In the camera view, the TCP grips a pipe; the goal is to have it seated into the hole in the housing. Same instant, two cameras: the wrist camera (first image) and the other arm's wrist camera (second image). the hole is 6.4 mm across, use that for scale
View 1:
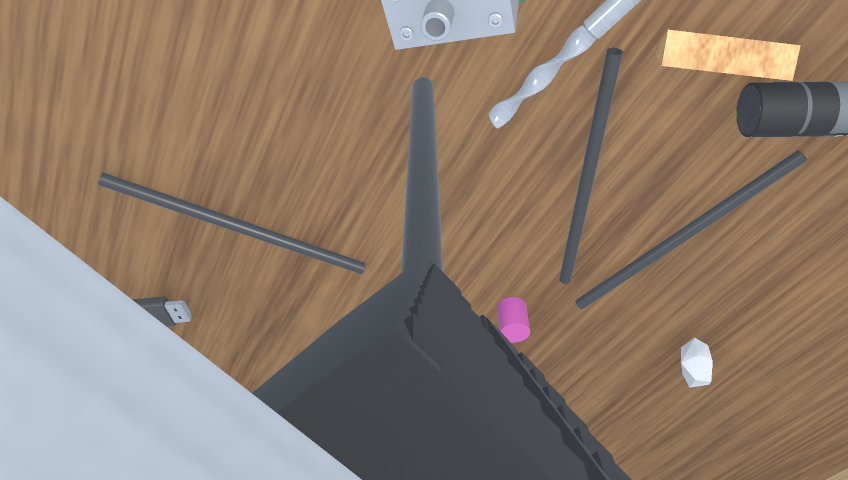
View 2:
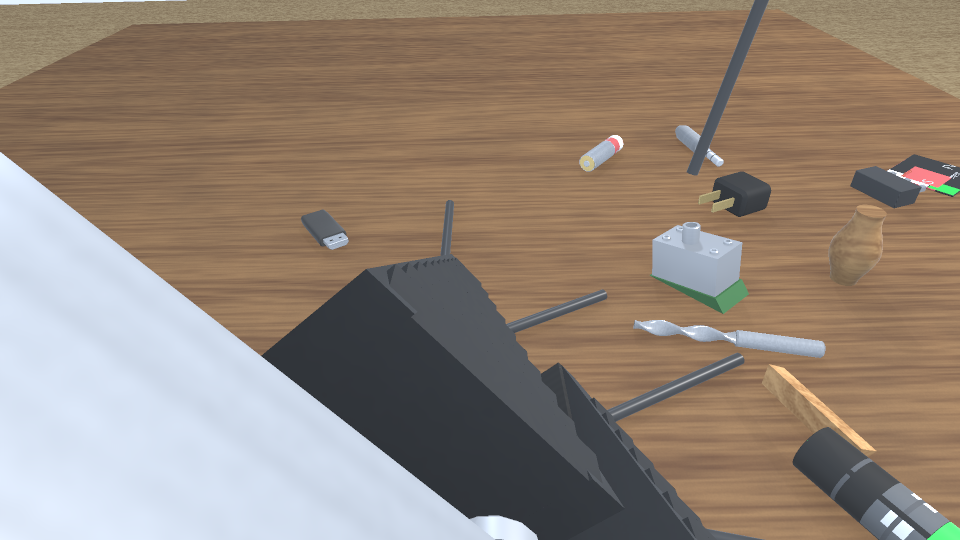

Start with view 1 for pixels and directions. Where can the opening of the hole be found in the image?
(435, 27)
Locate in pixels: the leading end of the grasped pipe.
(423, 88)
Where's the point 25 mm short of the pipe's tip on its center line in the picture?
(422, 114)
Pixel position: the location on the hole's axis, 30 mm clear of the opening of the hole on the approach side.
(420, 78)
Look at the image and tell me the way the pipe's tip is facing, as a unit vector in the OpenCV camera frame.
[0.00, -0.47, 0.88]
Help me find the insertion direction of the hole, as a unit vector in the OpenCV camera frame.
[0.15, -0.70, 0.69]
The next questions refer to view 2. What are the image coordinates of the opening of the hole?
(691, 224)
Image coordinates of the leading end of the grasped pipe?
(692, 173)
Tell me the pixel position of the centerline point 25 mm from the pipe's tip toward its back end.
(710, 127)
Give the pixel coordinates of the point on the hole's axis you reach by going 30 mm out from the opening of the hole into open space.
(693, 174)
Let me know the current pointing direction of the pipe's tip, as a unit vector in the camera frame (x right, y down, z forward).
[-0.21, 0.86, 0.46]
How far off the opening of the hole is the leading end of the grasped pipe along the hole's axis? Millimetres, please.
31 mm
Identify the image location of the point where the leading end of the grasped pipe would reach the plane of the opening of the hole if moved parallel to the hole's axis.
(689, 226)
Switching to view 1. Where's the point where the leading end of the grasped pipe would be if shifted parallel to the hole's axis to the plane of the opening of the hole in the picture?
(438, 34)
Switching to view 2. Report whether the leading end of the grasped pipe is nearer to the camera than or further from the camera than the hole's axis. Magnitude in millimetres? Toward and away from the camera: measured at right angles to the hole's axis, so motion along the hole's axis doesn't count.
2 mm nearer
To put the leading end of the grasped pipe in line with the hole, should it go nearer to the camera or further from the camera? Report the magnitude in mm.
2 mm further
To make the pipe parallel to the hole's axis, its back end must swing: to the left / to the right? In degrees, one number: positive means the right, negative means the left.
-18
